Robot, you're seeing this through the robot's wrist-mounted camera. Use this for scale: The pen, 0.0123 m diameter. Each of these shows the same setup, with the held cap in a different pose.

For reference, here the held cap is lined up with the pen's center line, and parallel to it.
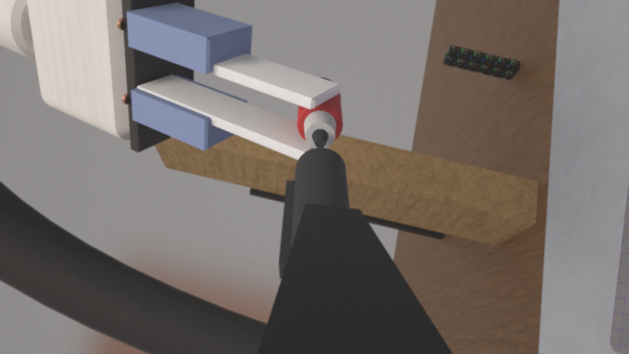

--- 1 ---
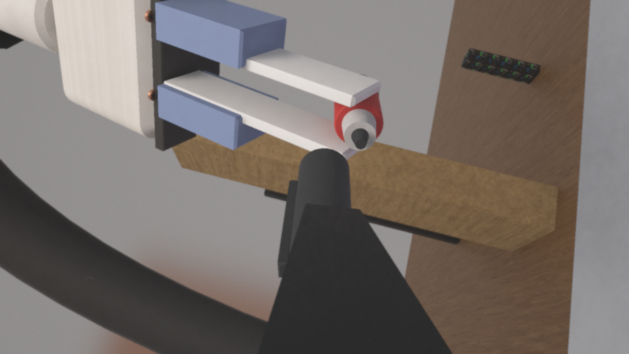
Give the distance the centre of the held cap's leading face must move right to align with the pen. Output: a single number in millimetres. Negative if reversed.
12.3
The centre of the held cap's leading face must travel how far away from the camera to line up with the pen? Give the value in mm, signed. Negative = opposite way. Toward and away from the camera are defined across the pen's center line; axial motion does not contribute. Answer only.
-5.3
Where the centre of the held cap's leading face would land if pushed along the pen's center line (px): (324, 159)

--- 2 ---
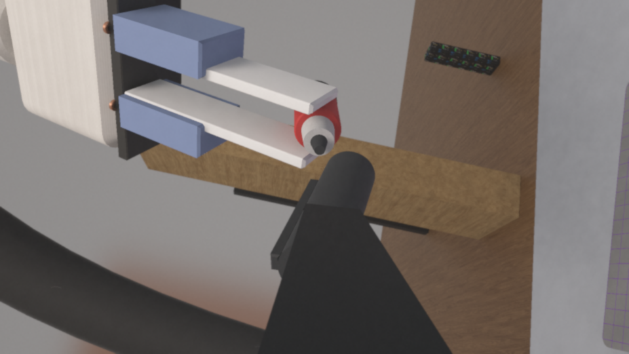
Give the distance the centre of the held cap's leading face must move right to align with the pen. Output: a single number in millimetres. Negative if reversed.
-9.1
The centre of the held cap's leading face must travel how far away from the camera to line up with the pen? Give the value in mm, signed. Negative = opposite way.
-3.0
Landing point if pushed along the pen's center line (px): (346, 154)

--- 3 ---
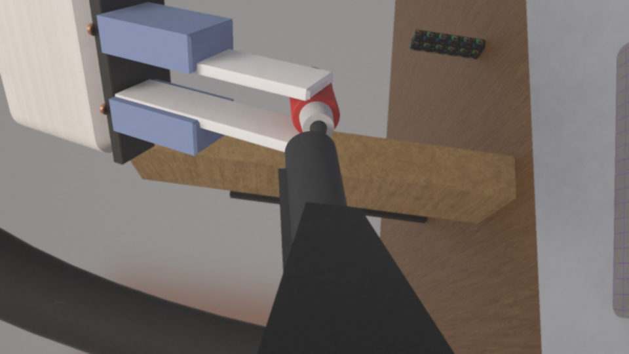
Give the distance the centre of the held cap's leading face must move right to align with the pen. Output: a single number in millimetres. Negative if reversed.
4.0
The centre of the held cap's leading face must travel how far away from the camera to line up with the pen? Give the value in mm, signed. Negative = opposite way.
1.0
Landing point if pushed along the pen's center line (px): (307, 135)
